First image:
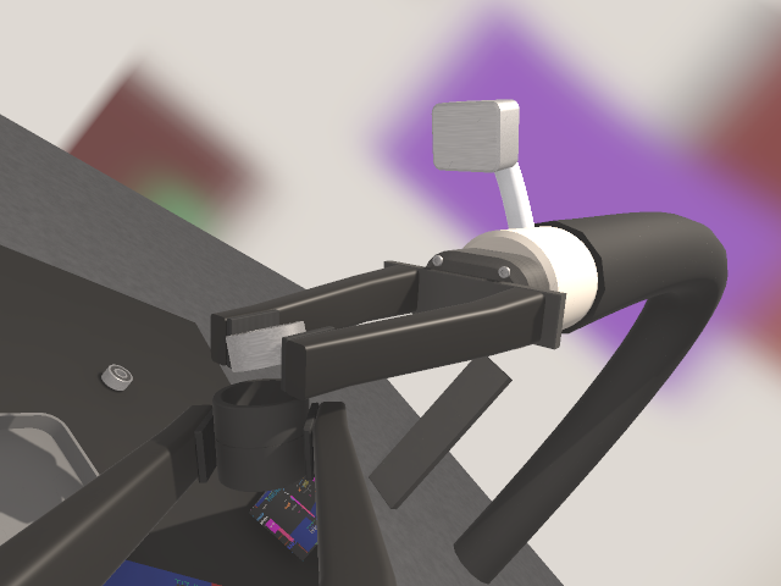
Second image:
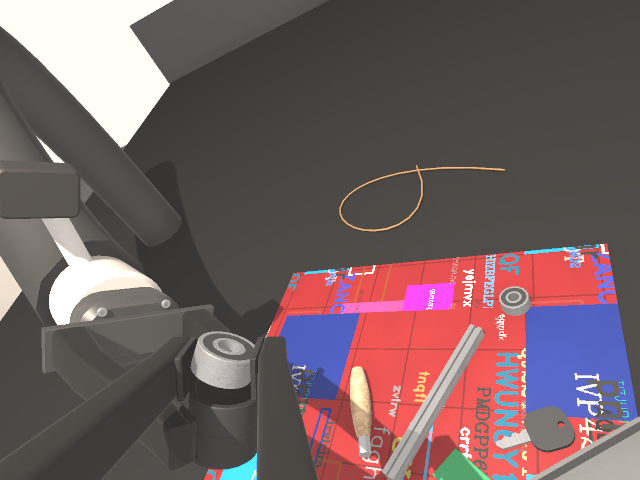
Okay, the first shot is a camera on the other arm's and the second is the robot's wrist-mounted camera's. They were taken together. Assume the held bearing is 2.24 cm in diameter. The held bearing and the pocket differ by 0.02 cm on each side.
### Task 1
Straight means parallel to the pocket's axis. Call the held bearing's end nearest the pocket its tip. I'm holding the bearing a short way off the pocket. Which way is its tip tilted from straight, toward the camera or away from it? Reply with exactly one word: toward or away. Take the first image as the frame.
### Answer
toward

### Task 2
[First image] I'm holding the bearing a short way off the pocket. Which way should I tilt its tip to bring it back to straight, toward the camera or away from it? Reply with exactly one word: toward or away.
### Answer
away

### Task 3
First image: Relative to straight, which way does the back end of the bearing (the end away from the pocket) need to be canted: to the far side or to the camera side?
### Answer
Camera side

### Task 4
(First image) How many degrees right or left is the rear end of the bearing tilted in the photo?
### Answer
8° left.

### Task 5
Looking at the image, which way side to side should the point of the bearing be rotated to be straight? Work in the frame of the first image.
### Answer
Left

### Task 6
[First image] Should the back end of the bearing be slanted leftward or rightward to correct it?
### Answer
It should be slanted rightward.

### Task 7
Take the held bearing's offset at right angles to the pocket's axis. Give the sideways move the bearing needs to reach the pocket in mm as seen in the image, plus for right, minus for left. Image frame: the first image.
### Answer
-3.5 mm

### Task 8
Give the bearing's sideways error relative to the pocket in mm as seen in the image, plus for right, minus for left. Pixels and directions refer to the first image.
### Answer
+3.5 mm
